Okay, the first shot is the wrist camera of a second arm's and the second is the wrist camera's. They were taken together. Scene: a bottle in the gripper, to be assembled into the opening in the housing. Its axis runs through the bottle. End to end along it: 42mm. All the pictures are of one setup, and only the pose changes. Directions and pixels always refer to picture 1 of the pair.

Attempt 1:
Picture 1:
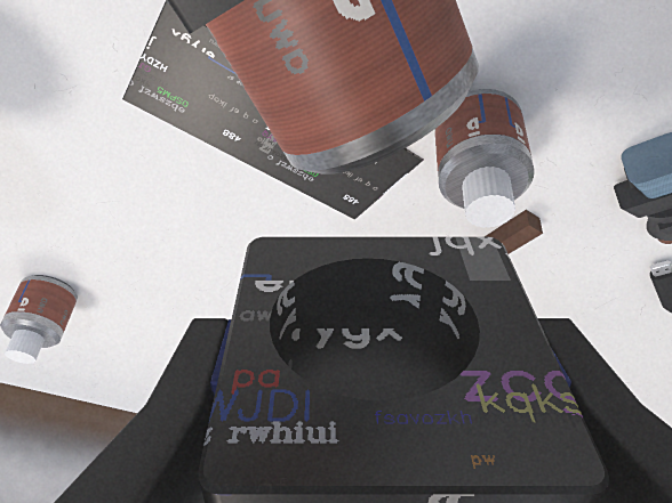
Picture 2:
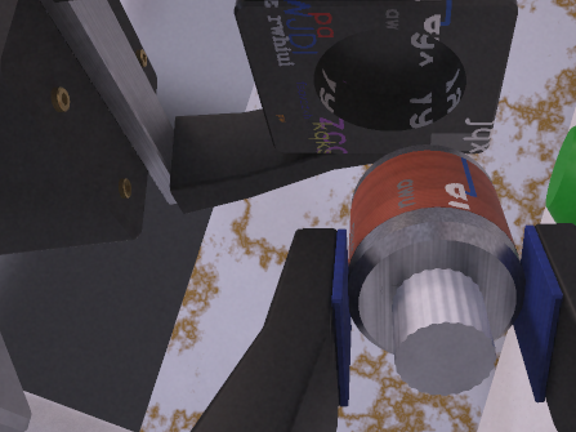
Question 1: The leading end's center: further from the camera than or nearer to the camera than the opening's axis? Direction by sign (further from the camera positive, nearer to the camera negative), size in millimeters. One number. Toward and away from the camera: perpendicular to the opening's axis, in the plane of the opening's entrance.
7.3
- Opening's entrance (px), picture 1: (373,318)
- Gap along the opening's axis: 31.8 mm

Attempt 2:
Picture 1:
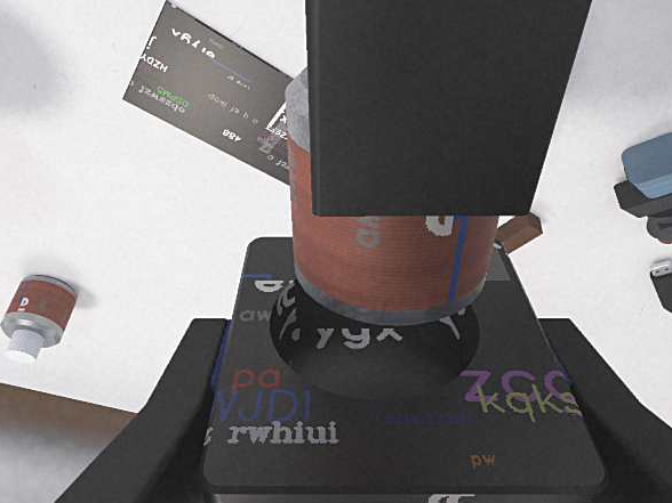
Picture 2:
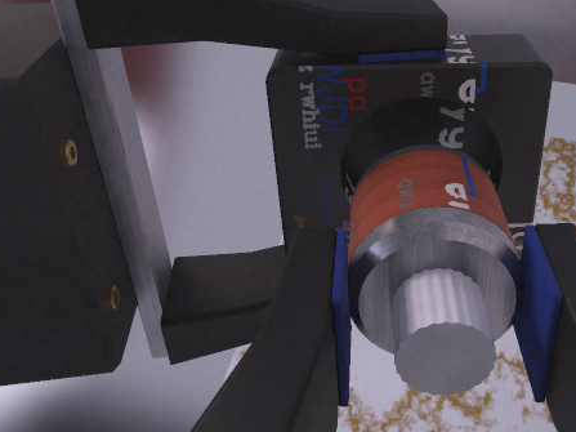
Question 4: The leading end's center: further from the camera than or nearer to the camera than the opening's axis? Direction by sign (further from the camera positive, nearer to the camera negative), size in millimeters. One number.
-0.1
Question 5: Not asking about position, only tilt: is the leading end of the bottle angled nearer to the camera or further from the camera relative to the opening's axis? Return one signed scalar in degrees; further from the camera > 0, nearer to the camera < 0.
0.0
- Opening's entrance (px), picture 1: (373,318)
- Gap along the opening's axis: 10.4 mm

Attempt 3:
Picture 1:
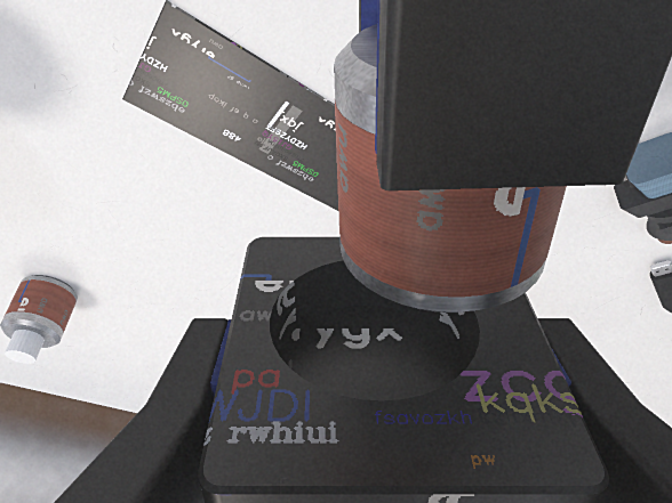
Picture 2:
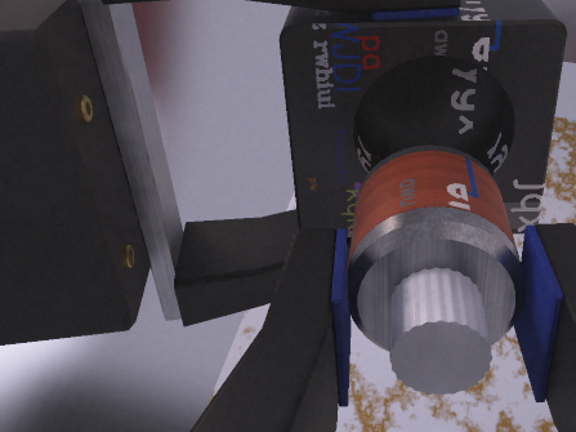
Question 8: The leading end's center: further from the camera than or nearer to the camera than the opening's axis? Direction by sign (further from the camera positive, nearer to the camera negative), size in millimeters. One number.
-0.8
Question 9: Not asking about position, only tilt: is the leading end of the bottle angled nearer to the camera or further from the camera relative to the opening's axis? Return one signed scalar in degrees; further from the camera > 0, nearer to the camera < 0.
2.6
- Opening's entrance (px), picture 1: (373,318)
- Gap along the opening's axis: 15.1 mm

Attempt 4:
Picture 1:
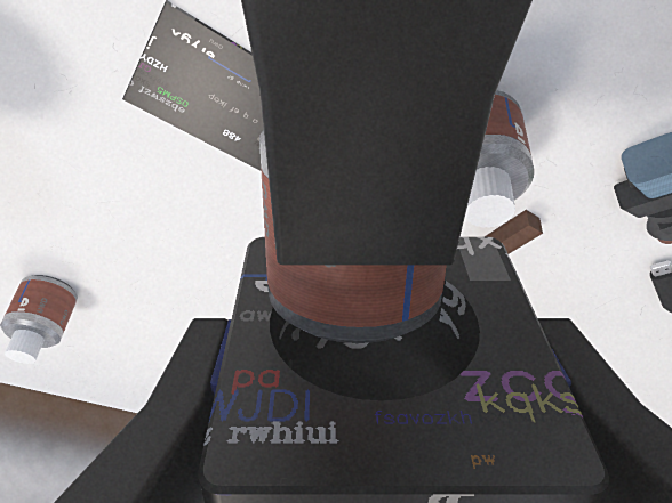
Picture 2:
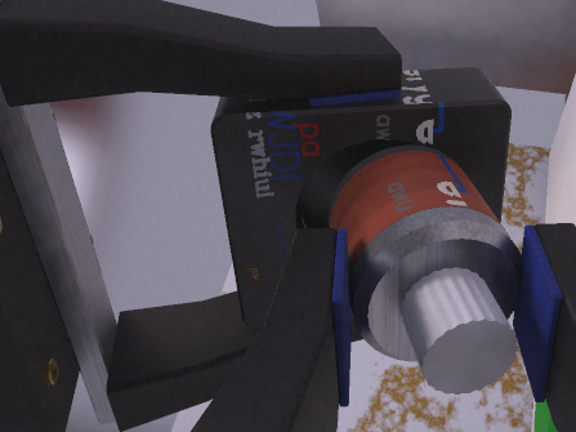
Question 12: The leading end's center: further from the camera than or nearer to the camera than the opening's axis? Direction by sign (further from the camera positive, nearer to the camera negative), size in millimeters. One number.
3.3
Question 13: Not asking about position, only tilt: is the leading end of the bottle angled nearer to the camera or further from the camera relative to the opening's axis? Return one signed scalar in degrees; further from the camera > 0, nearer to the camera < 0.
-6.6
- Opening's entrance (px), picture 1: (373,318)
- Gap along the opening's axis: 1.6 mm

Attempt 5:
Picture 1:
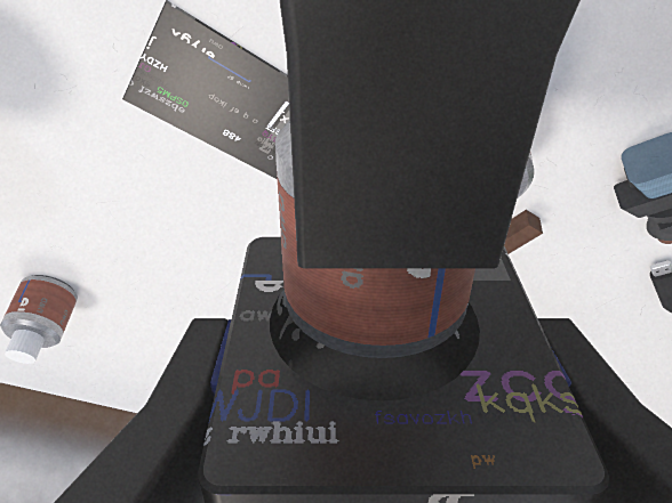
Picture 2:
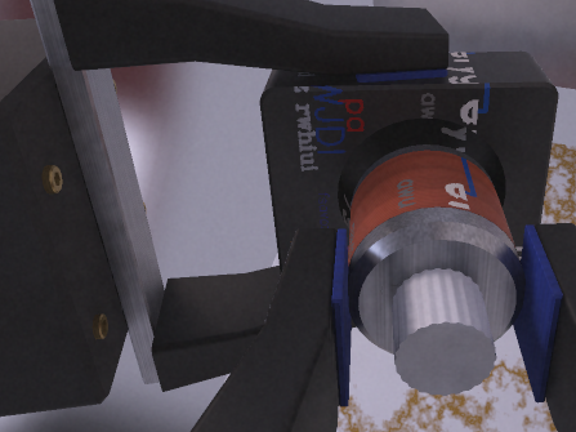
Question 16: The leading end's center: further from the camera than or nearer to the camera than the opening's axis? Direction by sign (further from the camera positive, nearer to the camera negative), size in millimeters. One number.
0.0
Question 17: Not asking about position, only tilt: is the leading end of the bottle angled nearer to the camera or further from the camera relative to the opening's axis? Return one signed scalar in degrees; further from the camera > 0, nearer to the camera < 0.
0.0
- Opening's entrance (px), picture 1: (373,318)
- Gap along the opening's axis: 3.7 mm
